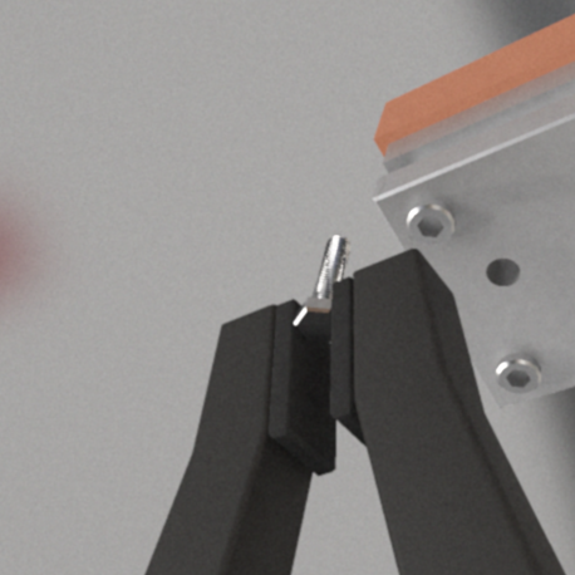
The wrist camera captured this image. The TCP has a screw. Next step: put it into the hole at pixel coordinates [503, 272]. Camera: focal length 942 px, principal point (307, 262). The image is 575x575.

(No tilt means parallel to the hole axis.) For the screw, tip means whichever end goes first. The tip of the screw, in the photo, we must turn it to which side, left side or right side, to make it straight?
right

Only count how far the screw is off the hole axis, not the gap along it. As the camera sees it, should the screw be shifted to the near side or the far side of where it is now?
the far side

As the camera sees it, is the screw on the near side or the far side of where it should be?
the near side

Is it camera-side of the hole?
Yes.

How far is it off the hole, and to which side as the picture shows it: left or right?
20.3 mm to the left

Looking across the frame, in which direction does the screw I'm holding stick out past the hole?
To the left.

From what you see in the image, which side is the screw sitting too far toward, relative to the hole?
The left
